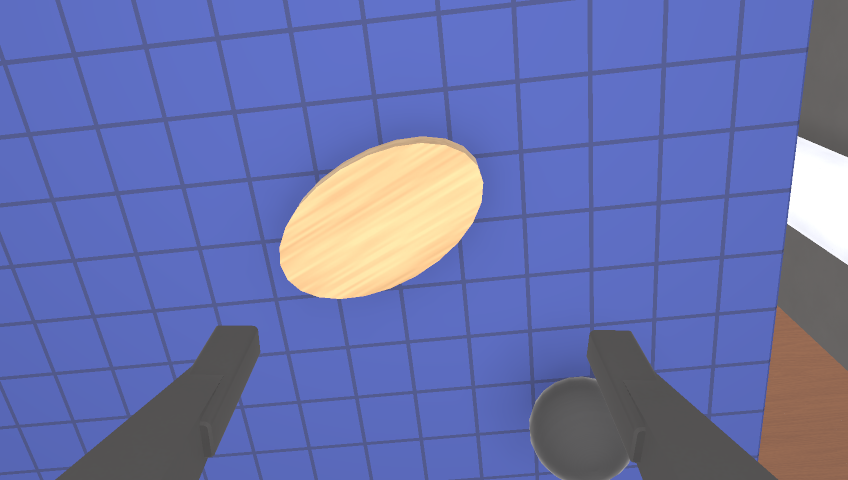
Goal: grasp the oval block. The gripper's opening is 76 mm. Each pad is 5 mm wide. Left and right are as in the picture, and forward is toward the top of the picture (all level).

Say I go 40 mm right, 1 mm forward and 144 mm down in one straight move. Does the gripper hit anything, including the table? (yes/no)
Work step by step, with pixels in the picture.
Path of the gripper's tip: (423, 342) to (516, 166)
Height above the table: 180 mm to 36 mm
Nothing is in the way.
Answer: no
